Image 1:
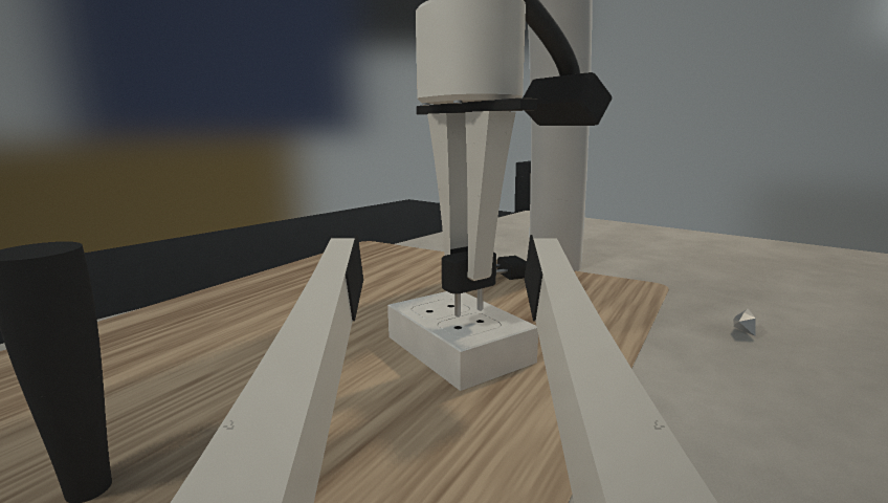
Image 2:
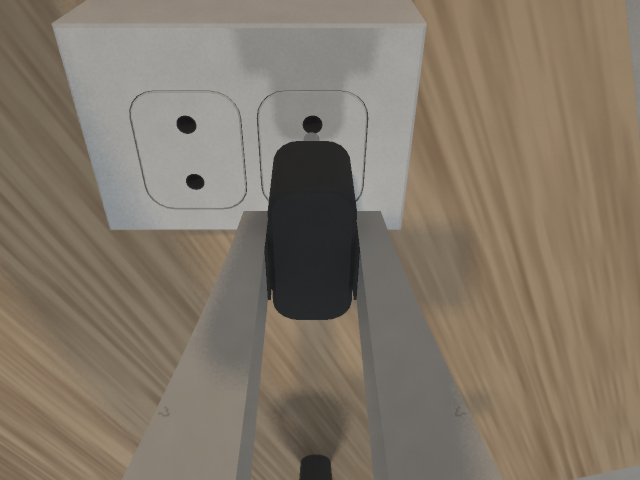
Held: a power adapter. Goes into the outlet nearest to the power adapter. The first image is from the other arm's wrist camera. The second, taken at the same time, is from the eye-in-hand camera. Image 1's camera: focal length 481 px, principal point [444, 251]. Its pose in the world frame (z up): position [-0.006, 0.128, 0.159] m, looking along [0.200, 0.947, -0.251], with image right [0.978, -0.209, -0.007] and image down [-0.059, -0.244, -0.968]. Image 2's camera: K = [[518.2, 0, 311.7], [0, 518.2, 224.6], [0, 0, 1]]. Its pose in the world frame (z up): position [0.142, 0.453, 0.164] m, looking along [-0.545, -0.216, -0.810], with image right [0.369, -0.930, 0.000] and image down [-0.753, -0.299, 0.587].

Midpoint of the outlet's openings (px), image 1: [469, 324]
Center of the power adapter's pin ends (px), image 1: [468, 312]
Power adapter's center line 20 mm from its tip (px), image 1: [469, 284]
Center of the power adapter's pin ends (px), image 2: [311, 169]
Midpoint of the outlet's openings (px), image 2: [312, 154]
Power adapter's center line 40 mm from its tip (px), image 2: [312, 260]
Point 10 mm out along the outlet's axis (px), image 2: [312, 171]
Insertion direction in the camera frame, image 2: [0.00, -0.59, 0.81]
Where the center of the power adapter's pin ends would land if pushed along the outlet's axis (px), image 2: [311, 154]
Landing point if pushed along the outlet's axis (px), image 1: [468, 324]
